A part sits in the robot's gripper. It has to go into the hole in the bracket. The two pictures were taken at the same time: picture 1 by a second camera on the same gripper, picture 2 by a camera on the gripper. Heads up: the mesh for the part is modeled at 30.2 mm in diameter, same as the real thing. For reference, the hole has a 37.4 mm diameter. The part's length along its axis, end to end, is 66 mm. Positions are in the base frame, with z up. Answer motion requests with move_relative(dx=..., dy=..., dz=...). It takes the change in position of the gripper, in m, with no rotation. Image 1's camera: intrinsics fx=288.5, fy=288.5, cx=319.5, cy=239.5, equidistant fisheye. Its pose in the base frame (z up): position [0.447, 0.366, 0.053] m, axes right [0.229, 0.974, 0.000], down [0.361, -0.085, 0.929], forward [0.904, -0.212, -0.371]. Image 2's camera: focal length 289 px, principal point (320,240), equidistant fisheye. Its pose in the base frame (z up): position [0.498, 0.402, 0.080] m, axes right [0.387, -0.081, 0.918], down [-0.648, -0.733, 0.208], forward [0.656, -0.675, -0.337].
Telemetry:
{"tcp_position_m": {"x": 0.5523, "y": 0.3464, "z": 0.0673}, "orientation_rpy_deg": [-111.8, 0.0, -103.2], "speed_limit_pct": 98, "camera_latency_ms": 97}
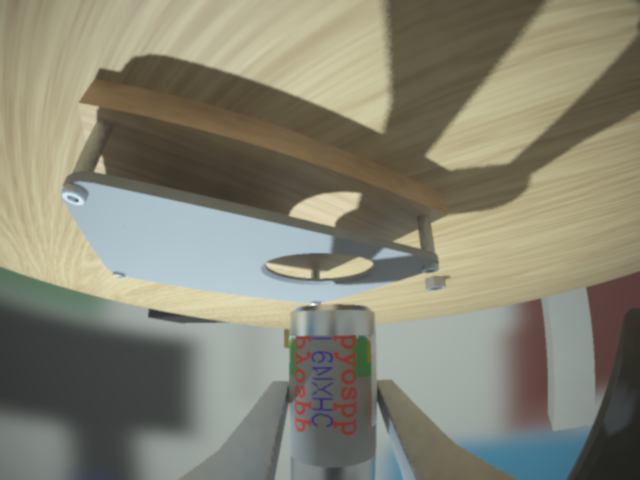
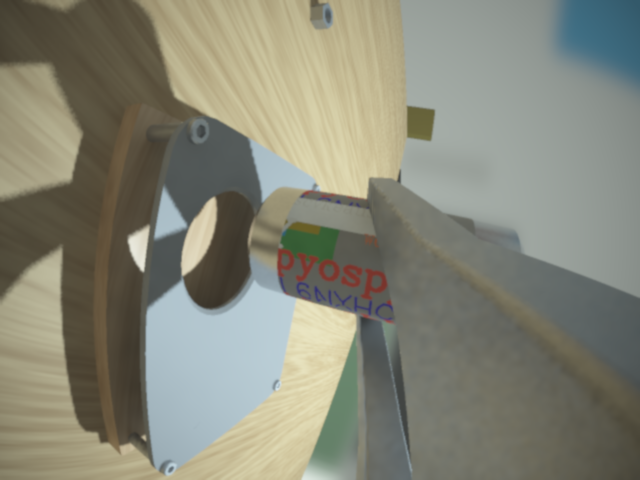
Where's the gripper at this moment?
{"x": 0.5523, "y": 0.3464, "z": 0.0673}
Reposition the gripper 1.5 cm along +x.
move_relative(dx=0.0150, dy=0.0000, dz=0.0000)
